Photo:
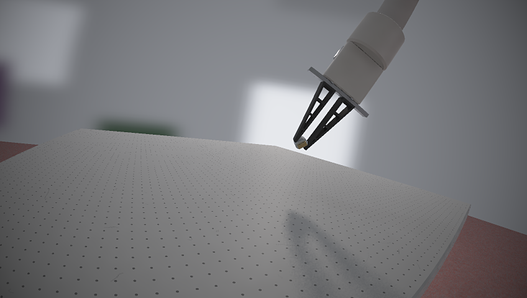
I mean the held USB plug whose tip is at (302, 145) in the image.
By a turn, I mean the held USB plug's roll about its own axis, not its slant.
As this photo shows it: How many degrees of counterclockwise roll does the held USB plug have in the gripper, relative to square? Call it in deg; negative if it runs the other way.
-26.0

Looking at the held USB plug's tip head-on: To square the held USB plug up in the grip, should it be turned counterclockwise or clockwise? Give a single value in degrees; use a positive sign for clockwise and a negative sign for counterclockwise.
-26.0

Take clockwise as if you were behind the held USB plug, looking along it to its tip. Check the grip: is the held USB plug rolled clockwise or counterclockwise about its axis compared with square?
Counterclockwise
